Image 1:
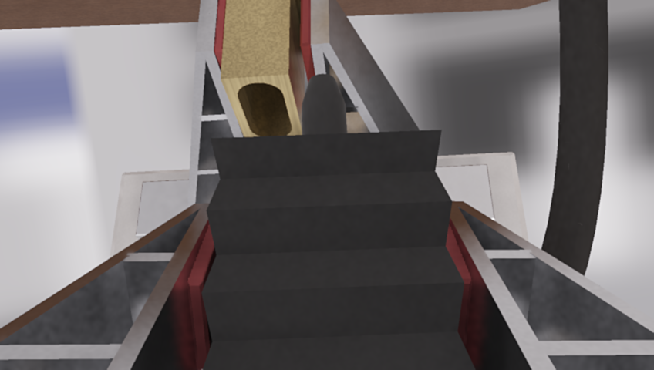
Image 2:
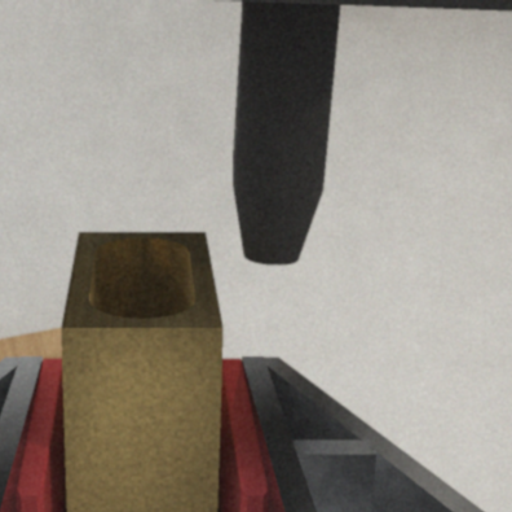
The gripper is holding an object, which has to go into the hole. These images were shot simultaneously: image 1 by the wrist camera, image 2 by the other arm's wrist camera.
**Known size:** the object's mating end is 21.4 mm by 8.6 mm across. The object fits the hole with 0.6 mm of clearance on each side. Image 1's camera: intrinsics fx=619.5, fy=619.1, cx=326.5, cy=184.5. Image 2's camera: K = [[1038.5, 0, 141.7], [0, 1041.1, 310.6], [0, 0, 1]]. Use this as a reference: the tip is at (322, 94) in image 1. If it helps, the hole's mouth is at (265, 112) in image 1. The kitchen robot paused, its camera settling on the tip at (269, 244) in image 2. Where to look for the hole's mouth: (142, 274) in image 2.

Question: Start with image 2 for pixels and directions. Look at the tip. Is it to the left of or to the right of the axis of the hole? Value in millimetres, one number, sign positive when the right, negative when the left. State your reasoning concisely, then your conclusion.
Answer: Tip at (269, 244), hole at (142, 274)
Gap along the axis ≈ 0.7 mm
Pushed straight in, it lands at (269, 251)
Its miss has a component of 126.6 px to the right
Scale that way ≈ 9.89 px/mm
Offset = 126.6 / 9.89 = 12.8 mm
Answer: 12.8

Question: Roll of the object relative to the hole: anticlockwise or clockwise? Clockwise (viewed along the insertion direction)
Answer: clockwise

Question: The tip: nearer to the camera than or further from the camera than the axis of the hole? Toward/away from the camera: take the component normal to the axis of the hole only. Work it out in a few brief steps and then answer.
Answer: Image 2: tip at (269, 244), hole at (142, 274)
Image 1: tip at (322, 94), hole at (265, 112)
Let g be the gap along the axis, d the offset away from image 2's camera, and s the offset to the right in image 2
s ≈ 12.8 mm
In image 2 it looks 3.0 mm out along the axis: 0.94 g + 0.34 d - 0.02 s = 3.0
In image 1 it looks -4.4 mm out along the axis: 0.84 g - 0.54 d - 0.07 s = -4.4
Solving: g = 0.7 mm, d = 7.6 mm
Answer: further

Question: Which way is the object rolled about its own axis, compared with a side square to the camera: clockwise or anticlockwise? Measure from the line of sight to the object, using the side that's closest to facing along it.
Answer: anticlockwise

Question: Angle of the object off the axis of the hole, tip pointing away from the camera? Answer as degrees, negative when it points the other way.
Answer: -2

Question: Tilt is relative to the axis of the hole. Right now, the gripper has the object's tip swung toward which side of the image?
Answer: Left

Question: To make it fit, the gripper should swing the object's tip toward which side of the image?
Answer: Right
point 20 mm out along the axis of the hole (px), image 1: (262, 193)
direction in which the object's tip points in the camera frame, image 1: [-0.04, -0.88, 0.47]
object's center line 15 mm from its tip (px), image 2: (280, 99)
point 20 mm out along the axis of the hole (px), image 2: (142, 67)
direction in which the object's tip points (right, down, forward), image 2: [-0.03, 0.94, 0.35]
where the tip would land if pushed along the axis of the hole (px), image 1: (322, 91)
